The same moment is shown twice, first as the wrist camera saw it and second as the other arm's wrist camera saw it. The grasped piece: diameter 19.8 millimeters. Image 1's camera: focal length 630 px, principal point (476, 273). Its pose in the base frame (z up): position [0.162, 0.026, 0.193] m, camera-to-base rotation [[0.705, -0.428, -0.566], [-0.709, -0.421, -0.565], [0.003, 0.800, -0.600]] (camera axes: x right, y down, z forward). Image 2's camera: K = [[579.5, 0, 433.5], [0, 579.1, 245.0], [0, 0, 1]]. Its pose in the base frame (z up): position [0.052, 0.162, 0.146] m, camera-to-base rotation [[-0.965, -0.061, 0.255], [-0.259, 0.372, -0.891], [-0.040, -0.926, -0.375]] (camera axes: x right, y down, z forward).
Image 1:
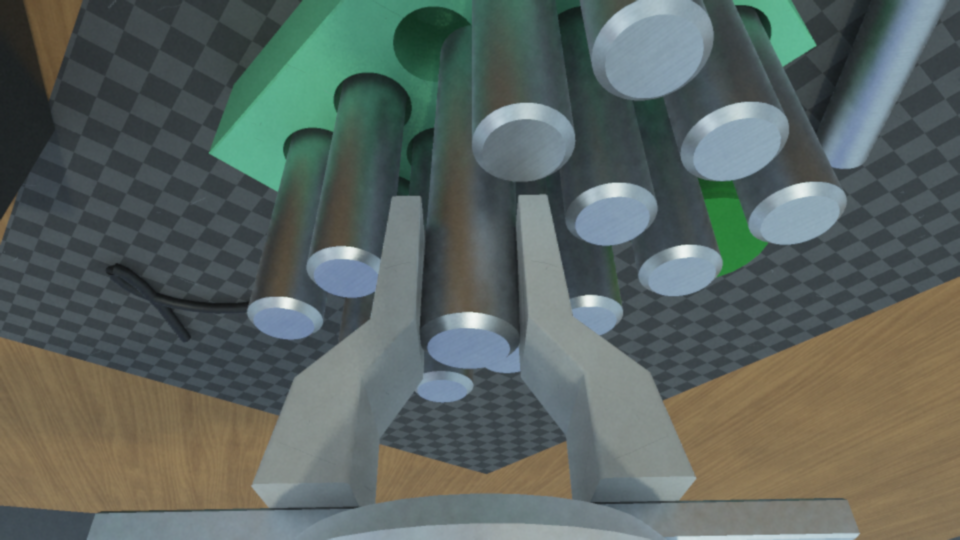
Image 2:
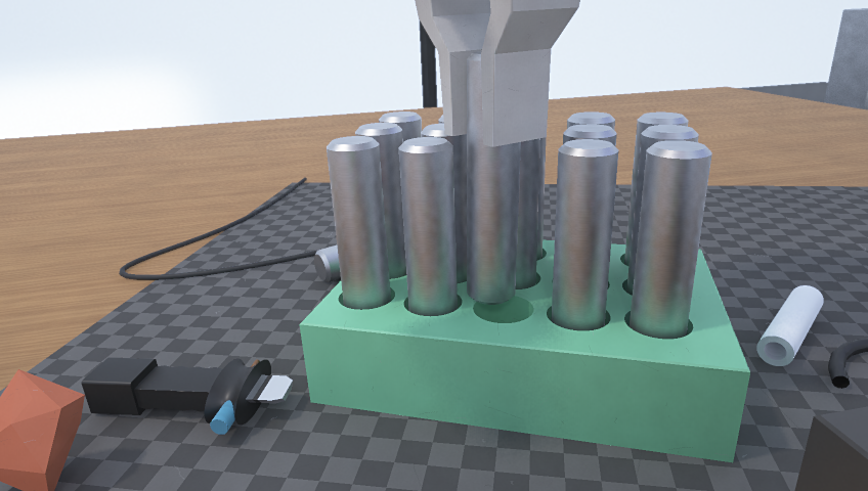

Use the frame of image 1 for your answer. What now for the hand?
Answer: Shift the grasped piece 11.3 mm left and 1.4 mm to the near side. Then slide it straight in.

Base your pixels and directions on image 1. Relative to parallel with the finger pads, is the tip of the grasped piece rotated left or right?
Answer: right
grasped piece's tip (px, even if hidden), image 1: (476, 52)
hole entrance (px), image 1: (435, 46)
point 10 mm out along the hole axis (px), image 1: (434, 67)
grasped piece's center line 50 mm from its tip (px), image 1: (472, 181)
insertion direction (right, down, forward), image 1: [0.00, -0.80, 0.60]
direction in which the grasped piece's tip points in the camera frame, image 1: [0.01, -0.81, 0.59]
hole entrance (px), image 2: (503, 308)
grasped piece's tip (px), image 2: (490, 295)
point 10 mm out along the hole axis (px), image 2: (503, 285)
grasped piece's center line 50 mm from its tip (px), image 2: (493, 177)
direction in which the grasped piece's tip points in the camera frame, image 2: [0.02, 0.92, 0.38]
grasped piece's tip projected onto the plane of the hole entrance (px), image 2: (490, 296)
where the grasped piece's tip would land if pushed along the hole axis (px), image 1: (476, 52)

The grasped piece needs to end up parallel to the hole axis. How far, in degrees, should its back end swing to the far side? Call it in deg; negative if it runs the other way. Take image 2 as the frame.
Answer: 0.4

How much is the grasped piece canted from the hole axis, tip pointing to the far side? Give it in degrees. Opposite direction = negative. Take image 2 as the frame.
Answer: 0.4
